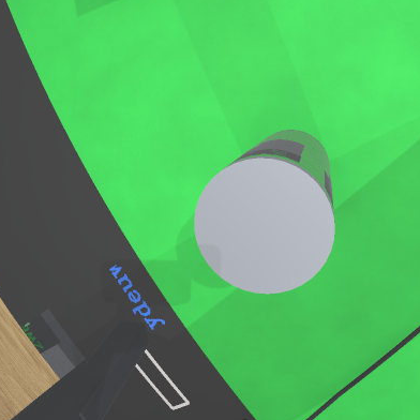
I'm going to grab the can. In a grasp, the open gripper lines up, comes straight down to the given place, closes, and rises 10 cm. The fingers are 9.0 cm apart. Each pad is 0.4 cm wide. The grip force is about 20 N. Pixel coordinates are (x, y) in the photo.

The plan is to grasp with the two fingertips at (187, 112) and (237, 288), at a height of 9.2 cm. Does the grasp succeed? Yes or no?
No
